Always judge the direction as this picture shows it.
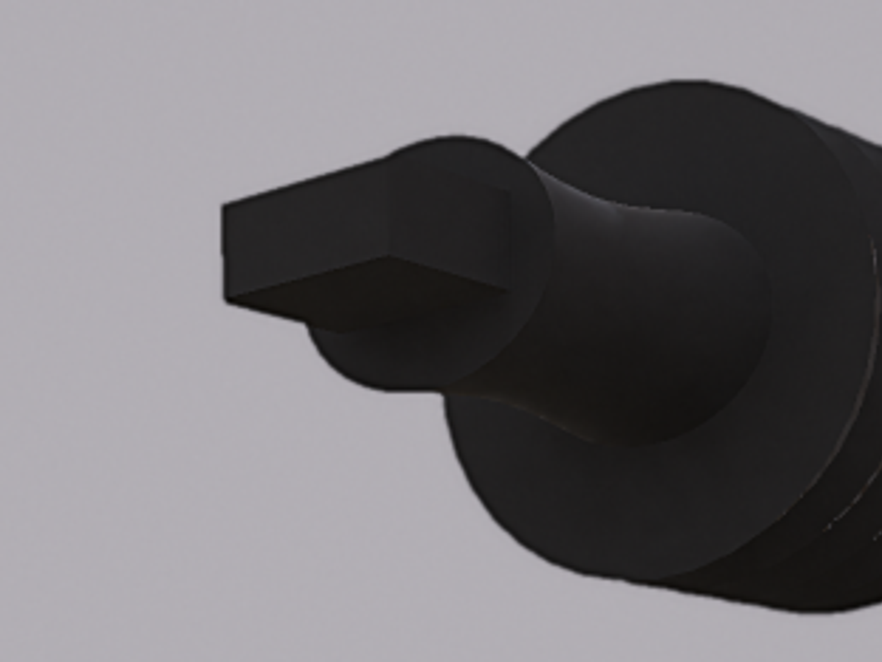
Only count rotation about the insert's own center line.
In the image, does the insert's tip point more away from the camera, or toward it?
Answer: Toward
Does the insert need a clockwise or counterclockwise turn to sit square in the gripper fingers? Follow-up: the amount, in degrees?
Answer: Counterclockwise, 5 degrees
